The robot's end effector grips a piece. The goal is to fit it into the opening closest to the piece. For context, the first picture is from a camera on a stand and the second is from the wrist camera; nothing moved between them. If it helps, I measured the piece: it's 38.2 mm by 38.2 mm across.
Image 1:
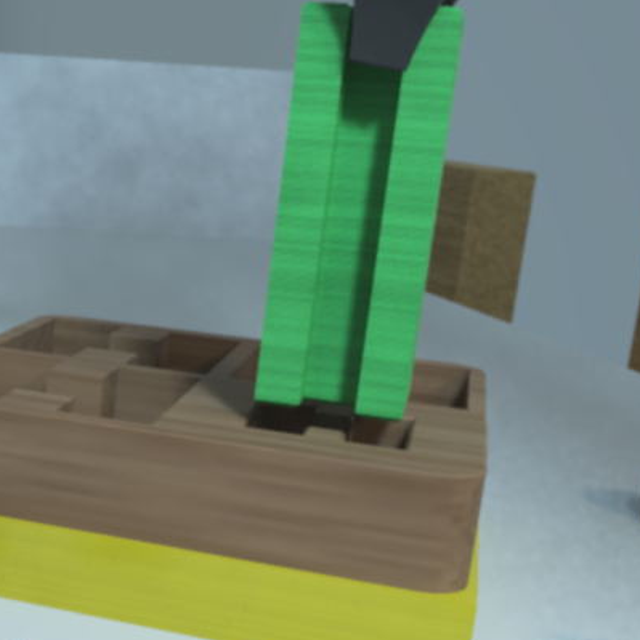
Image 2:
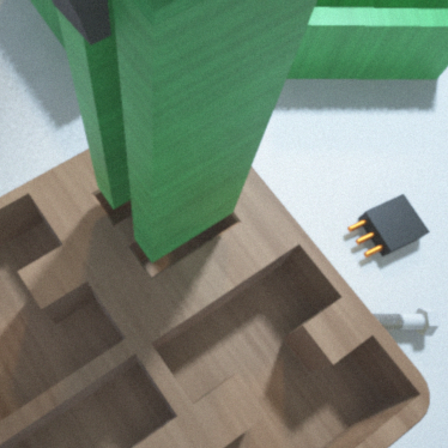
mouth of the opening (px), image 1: (329, 421)
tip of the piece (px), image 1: (333, 399)
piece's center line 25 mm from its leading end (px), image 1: (345, 311)
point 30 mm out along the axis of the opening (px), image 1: (344, 316)
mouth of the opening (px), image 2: (165, 207)
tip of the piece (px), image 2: (165, 200)
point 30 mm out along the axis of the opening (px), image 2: (168, 167)
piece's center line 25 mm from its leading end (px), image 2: (167, 165)
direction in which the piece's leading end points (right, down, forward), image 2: [-0.05, 0.28, 0.96]
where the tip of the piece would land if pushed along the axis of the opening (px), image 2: (164, 207)
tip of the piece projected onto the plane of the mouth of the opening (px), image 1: (330, 421)

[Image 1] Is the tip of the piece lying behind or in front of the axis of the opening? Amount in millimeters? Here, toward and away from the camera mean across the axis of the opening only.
behind, 0.4 mm
